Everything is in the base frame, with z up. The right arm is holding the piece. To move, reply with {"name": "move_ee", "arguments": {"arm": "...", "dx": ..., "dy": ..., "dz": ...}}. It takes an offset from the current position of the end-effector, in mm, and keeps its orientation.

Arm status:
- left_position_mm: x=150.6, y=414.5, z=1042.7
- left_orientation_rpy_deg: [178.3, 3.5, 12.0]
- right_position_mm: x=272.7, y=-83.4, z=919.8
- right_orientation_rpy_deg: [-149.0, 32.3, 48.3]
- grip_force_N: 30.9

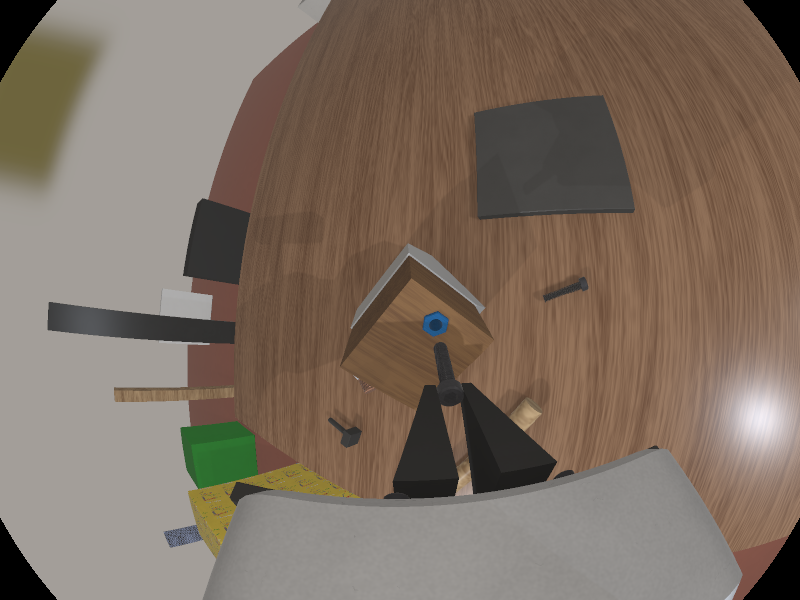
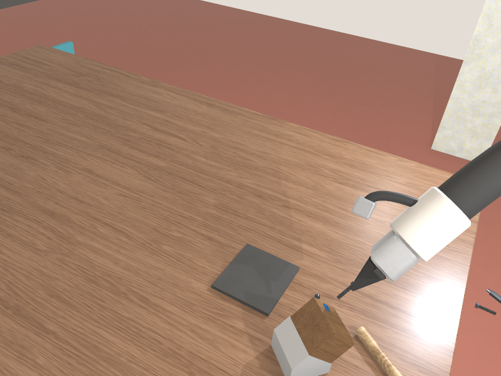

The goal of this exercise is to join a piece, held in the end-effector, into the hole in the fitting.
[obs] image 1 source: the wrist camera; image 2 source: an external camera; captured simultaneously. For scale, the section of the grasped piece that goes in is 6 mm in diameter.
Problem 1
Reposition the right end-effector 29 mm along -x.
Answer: {"name": "move_ee", "arguments": {"arm": "right", "dx": -29.0, "dy": 0.0, "dz": 0.0}}
